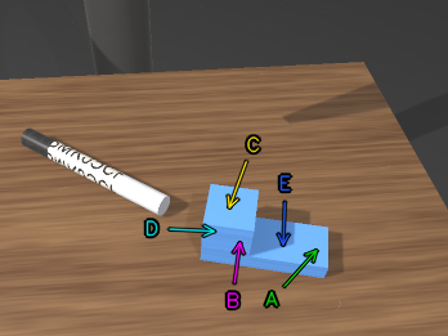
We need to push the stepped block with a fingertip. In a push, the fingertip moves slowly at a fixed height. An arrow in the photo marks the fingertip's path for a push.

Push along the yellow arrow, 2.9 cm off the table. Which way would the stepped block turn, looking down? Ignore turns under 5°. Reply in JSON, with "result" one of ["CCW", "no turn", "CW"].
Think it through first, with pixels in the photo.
The push goes from (246, 161) to (229, 207).
In the photo, it goes mostly down.
The center of mass is at (248, 233). Projected to the push's height, it's at (251, 220).
The push's line passes left of the center of mass.
Pushing down, left of the center of mass, turns it counterclockwise.
Answer: {"result": "CCW"}
